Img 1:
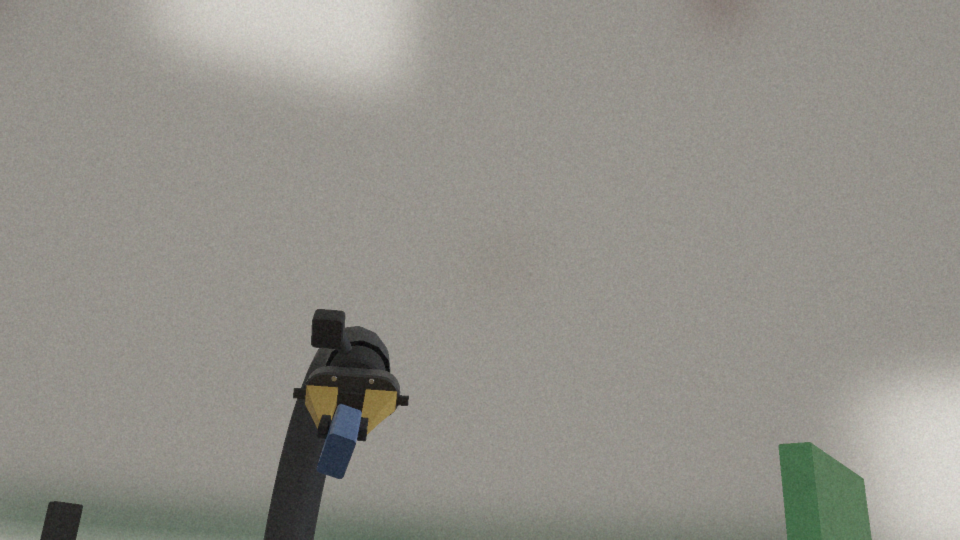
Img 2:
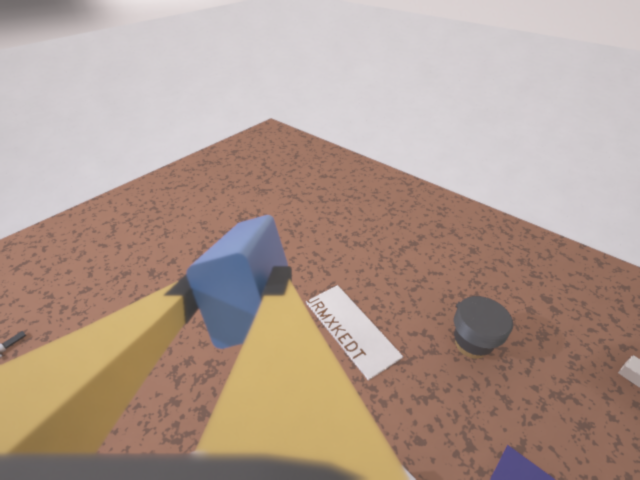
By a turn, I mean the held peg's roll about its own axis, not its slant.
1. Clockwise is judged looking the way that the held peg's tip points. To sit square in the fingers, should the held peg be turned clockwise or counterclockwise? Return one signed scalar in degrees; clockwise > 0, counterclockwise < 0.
16
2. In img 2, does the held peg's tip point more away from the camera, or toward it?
Away
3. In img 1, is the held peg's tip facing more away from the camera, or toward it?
Toward
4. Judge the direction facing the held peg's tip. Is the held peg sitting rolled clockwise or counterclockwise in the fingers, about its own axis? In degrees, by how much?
Clockwise, 16 deg
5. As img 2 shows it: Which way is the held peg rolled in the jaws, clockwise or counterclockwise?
Counterclockwise
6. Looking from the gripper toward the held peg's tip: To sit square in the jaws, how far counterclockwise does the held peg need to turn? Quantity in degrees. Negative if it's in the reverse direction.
-16
